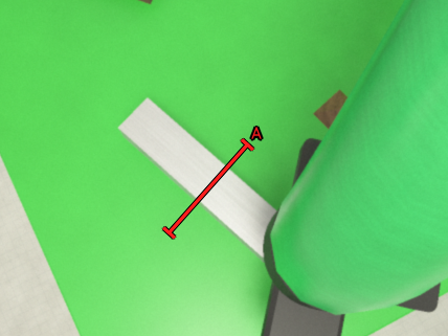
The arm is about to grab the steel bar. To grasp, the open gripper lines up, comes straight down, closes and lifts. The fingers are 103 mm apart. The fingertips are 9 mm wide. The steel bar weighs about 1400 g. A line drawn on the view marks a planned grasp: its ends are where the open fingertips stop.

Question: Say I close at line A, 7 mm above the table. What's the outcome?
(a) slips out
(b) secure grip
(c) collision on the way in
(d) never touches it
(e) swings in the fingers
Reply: b
